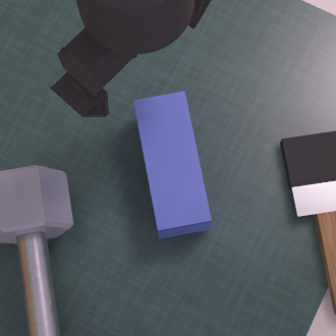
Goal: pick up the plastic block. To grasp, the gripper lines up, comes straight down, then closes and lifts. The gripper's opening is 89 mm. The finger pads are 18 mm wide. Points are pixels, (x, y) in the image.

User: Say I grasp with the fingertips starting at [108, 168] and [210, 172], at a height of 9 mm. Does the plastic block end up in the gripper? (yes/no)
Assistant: yes
